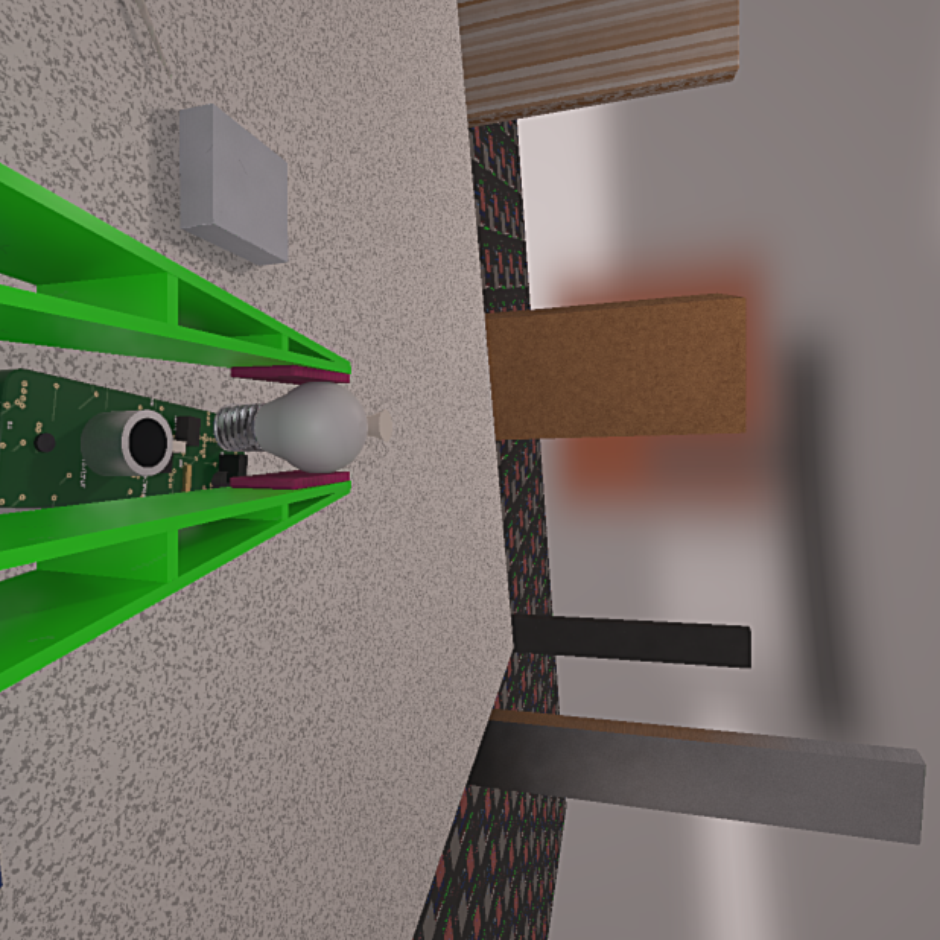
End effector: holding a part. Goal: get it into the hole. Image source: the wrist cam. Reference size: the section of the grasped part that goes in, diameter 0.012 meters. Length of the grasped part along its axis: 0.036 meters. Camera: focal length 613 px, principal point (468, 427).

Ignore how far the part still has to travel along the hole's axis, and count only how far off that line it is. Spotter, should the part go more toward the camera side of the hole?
No

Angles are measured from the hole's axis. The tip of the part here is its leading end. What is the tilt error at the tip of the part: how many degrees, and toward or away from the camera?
2° away from the camera

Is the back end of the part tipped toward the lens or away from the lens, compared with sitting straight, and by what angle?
Toward the lens, 2°

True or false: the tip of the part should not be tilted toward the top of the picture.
True

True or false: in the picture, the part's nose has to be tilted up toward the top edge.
False

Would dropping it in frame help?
Yes

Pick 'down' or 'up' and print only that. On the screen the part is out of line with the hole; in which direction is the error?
up
